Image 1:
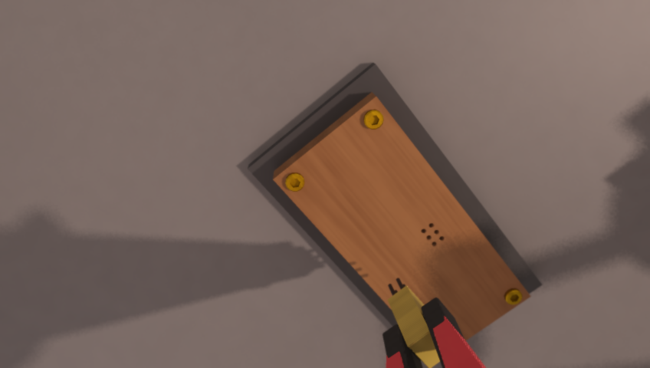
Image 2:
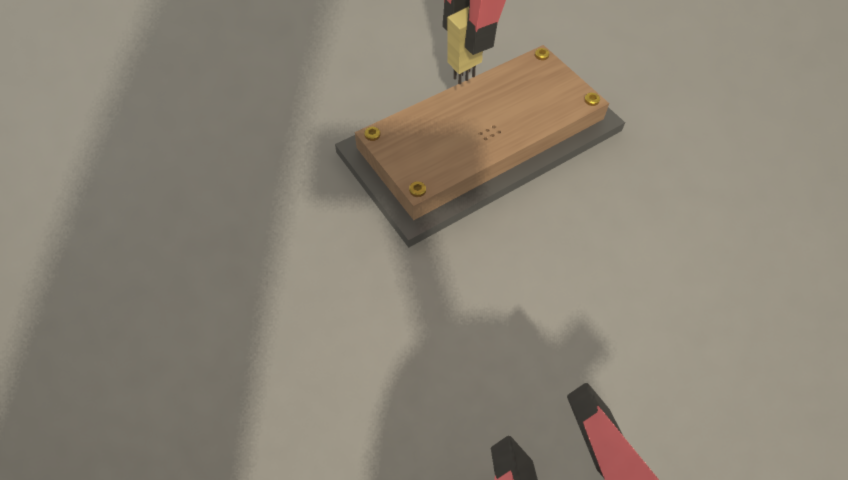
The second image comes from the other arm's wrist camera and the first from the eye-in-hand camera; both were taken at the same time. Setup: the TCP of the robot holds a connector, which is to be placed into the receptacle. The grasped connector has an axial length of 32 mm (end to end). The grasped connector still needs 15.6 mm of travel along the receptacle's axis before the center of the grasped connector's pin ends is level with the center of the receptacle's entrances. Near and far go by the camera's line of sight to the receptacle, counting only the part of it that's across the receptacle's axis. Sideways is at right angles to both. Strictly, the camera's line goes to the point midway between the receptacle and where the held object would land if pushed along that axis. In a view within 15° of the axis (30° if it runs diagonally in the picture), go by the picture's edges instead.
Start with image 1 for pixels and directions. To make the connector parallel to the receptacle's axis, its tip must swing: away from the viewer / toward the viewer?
away
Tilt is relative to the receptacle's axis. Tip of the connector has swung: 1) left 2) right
1
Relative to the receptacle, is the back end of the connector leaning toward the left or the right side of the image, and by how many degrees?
Toward the right side, 3 degrees
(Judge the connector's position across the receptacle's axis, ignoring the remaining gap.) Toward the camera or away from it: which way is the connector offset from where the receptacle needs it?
Away
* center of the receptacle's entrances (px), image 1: (432, 235)
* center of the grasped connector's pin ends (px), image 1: (399, 288)
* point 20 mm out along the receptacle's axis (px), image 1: (449, 260)
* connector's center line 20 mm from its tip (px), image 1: (417, 324)
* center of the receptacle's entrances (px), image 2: (489, 132)
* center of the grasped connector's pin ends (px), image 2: (464, 77)
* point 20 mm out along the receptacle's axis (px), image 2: (494, 97)
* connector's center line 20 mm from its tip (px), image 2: (465, 40)
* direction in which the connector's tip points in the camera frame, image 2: [0.03, 0.48, 0.88]
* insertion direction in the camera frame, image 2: [-0.02, 0.54, 0.84]
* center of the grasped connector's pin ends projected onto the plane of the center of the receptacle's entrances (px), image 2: (461, 104)
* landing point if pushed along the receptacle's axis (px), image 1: (390, 266)
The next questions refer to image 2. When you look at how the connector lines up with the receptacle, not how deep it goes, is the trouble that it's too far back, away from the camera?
Yes
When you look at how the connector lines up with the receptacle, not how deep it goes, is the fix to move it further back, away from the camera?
No
